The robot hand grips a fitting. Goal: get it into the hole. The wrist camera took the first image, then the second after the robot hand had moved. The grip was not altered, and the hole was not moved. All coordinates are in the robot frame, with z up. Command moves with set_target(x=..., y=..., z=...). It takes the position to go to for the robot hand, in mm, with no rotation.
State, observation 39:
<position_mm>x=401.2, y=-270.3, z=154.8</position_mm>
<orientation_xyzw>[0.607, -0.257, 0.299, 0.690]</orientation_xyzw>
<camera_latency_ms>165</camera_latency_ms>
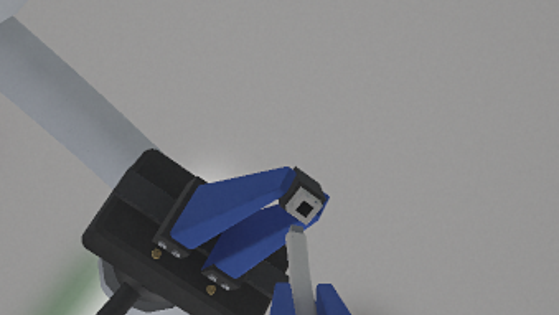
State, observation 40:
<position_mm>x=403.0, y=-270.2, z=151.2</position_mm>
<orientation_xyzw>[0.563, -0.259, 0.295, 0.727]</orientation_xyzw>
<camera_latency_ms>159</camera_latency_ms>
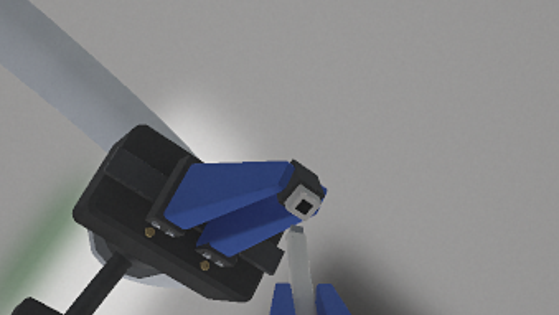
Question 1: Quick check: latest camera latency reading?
159 ms
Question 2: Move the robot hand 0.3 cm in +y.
set_target(x=403.0, y=-267.2, z=151.2)
